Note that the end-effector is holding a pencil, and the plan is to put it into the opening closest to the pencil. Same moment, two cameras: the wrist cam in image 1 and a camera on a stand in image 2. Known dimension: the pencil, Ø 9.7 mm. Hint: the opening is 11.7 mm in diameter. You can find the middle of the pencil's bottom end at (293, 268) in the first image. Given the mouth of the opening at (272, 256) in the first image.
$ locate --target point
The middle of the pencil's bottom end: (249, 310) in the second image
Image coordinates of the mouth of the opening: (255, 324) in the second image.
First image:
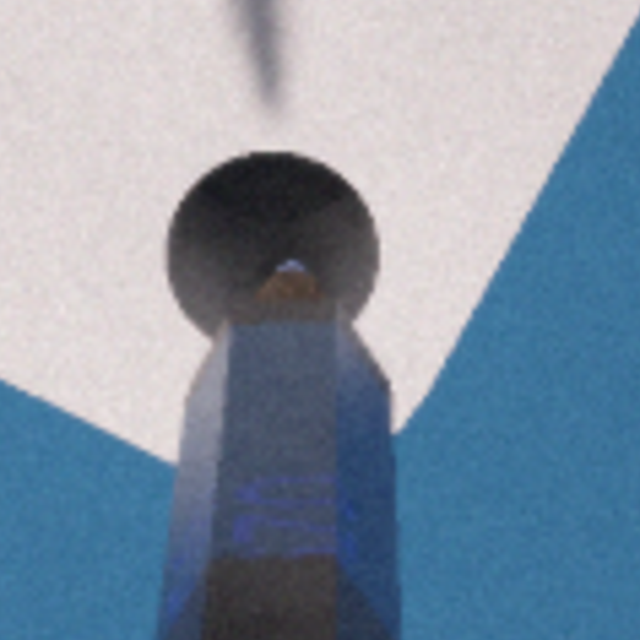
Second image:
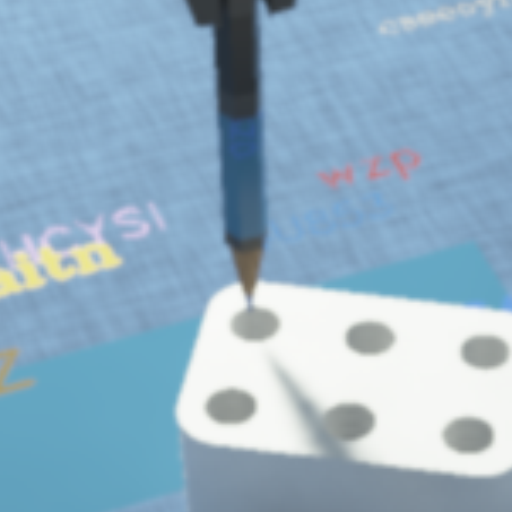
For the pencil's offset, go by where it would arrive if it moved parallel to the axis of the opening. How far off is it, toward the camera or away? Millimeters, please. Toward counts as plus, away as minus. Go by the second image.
+1.0 mm
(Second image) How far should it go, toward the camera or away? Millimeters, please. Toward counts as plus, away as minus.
-1.0 mm
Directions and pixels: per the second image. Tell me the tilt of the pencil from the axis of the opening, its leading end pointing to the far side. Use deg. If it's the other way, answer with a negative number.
-1
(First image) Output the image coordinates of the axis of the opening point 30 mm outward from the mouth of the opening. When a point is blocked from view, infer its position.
(269, 422)
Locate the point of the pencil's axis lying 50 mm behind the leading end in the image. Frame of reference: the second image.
(241, 130)
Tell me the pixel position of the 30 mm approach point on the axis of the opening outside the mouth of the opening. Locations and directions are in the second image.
(249, 221)
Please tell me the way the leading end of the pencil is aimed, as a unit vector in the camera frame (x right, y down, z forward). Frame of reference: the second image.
[-0.07, 0.67, 0.74]
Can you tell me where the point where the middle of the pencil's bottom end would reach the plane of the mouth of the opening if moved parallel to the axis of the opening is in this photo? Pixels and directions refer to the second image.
(250, 327)
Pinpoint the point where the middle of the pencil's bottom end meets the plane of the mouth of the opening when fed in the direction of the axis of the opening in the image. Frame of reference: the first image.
(293, 243)
